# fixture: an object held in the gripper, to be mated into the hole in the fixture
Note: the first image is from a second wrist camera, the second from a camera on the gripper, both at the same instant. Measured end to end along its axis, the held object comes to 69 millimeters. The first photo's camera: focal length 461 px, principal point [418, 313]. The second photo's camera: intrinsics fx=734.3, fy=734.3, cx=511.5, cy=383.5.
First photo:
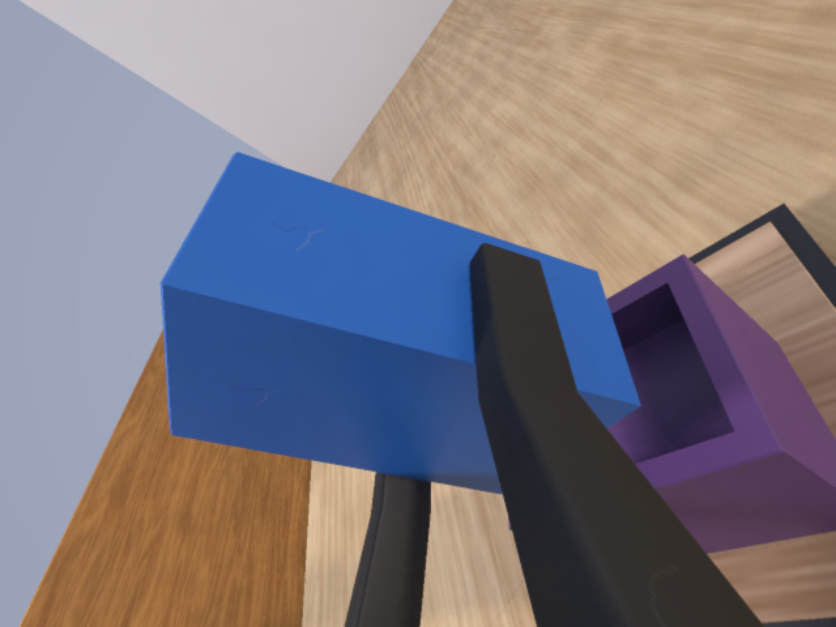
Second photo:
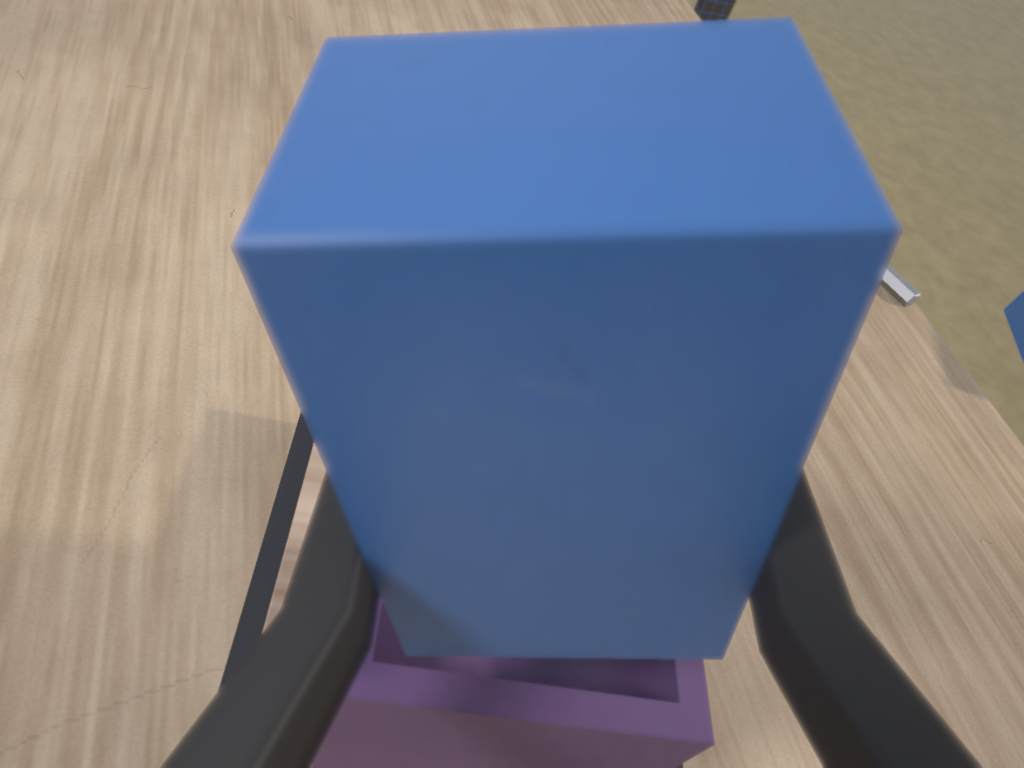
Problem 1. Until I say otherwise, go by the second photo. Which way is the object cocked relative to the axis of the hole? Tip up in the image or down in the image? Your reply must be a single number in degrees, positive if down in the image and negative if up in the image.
+1
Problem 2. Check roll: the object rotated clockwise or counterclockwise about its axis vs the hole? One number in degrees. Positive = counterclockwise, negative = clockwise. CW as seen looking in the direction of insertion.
0
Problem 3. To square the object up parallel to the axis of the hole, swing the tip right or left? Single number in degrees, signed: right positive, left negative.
-18
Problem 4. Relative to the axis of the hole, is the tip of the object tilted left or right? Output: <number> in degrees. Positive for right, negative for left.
+18
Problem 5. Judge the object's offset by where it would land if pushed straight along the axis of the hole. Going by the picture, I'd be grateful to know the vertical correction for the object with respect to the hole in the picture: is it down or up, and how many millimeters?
Up, 5.0 mm
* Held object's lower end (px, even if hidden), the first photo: [552, 389]
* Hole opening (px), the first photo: [593, 394]
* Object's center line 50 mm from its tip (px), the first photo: [312, 329]
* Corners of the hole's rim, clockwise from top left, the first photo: [508, 372], [667, 282], [734, 431], [522, 500]
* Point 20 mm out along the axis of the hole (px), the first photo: [535, 361]
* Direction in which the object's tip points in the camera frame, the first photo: [0.93, 0.26, 0.25]
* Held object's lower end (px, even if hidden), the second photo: [560, 556]
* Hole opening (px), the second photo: [534, 572]
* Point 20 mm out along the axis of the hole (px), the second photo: [572, 512]
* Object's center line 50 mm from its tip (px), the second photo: [557, 302]
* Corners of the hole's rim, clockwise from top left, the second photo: [406, 457], [658, 503], [679, 703], [372, 661]
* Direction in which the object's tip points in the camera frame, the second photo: [0.06, 0.66, 0.75]
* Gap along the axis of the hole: 15.5 mm
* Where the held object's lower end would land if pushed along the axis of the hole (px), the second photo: [531, 600]
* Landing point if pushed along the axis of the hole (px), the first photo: [597, 414]
